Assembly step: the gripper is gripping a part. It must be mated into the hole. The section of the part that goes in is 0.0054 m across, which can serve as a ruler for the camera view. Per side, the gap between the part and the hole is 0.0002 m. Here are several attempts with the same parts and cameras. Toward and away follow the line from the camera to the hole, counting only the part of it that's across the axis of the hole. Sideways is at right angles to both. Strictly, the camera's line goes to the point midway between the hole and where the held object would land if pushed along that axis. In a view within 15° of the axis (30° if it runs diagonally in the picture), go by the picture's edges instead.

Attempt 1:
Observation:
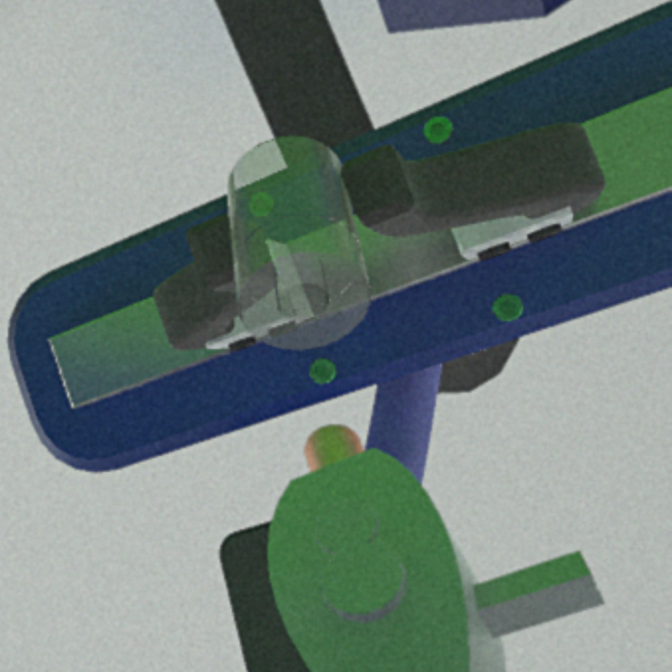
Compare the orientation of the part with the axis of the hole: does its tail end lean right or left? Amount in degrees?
right, 7 deg

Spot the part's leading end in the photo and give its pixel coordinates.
[329, 440]

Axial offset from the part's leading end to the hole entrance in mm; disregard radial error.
23 mm

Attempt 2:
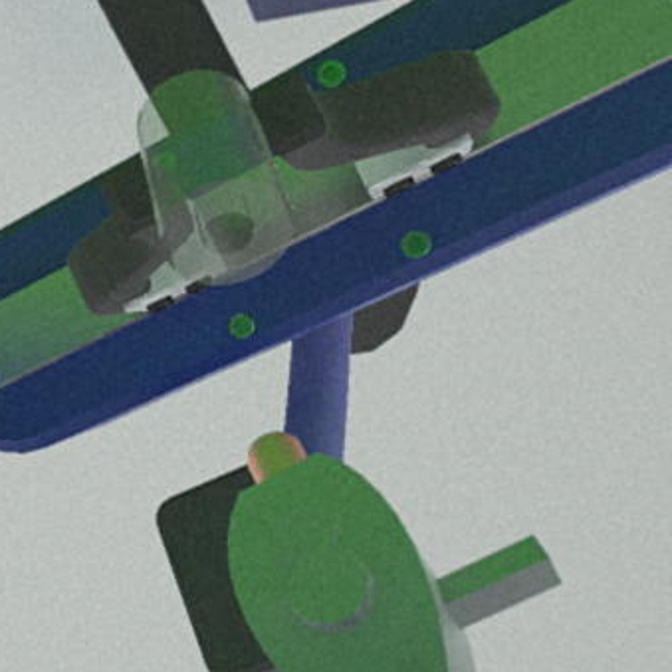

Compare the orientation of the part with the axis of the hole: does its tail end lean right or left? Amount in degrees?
right, 8 deg

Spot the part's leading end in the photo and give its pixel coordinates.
[270, 447]

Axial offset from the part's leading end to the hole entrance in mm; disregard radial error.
26 mm

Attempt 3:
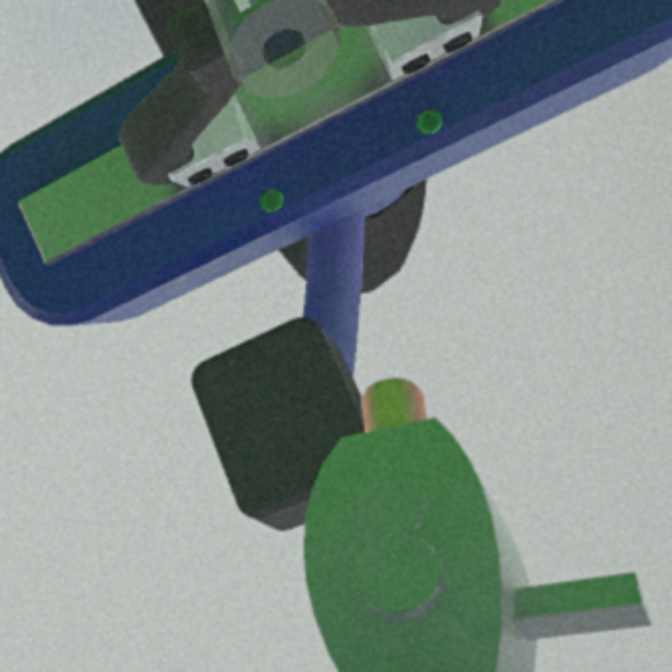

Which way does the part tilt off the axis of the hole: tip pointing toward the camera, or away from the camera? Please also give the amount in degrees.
toward, 9 deg

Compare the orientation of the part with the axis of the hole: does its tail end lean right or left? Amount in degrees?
left, 11 deg

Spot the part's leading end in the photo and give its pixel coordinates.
[391, 391]

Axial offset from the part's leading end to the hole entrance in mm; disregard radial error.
64 mm

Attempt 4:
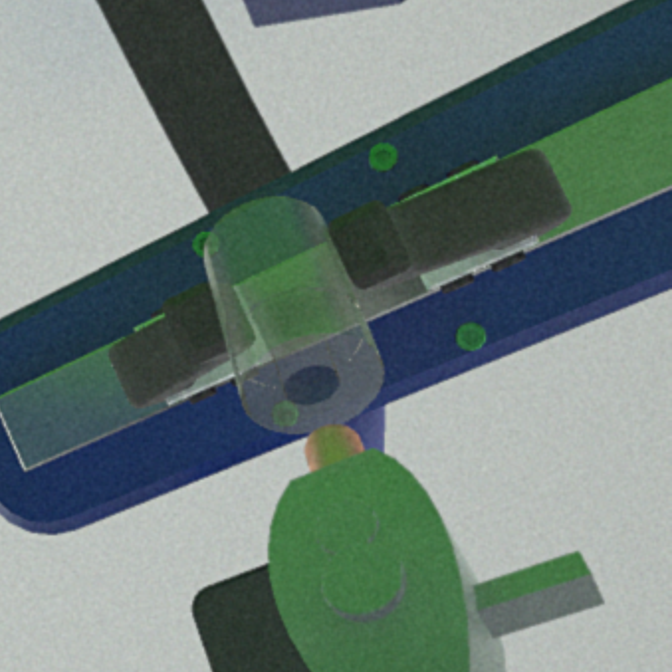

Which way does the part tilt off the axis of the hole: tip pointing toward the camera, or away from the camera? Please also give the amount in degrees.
0 deg

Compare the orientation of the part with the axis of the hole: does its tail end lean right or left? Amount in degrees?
0 deg

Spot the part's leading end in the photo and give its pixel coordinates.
[329, 440]

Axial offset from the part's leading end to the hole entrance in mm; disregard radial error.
8 mm

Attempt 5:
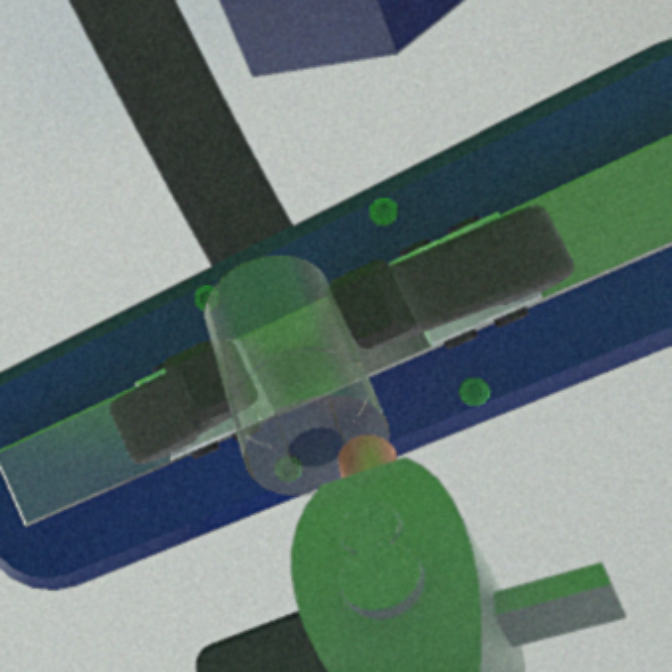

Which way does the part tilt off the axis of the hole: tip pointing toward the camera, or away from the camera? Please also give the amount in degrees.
away, 3 deg

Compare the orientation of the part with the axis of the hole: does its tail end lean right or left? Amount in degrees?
left, 5 deg

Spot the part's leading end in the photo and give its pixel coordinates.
[364, 451]

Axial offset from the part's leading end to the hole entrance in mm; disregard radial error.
2 mm

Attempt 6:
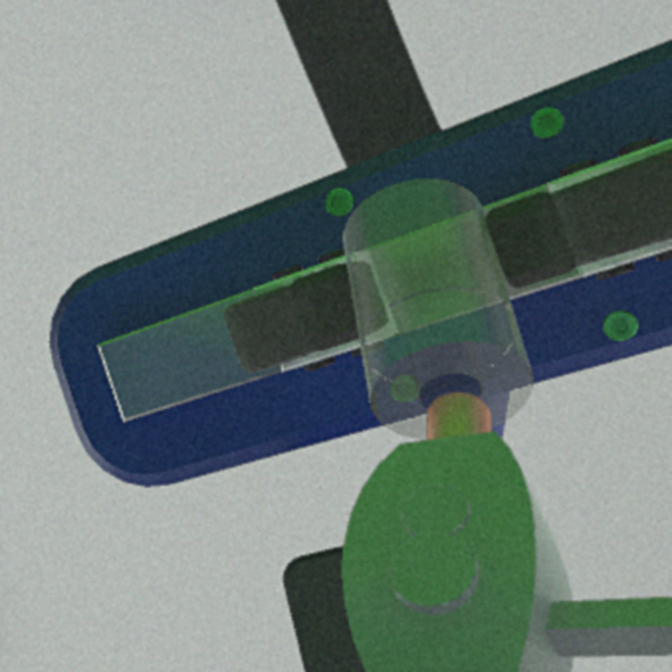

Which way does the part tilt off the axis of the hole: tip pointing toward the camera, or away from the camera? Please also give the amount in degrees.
toward, 2 deg

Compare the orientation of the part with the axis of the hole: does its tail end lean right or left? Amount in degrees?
left, 10 deg

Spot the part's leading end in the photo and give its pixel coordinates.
[458, 407]

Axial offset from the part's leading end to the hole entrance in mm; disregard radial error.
3 mm

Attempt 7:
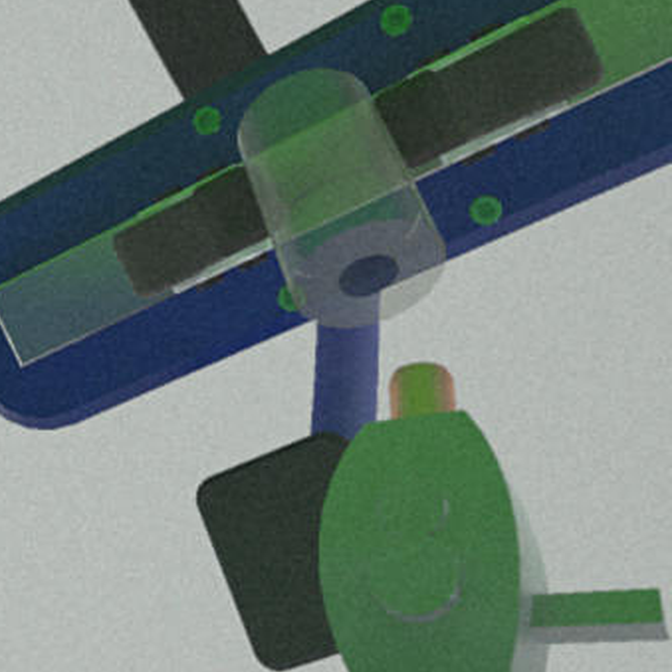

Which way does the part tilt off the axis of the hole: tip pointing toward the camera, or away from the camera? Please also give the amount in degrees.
toward, 6 deg

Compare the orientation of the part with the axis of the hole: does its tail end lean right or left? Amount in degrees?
left, 16 deg

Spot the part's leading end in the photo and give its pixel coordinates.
[420, 374]

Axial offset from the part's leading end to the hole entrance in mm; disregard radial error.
12 mm

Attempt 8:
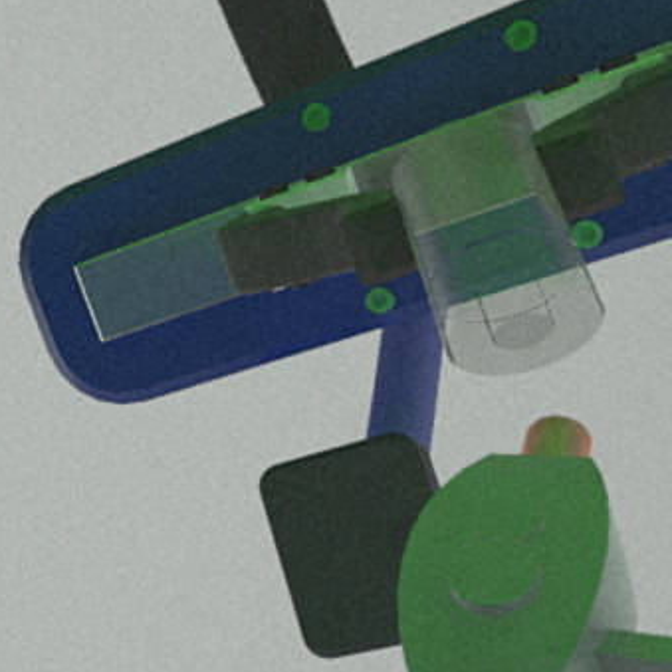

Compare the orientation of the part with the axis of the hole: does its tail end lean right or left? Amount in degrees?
left, 23 deg

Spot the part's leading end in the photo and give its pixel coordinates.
[560, 431]

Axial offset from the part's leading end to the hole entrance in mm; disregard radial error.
13 mm
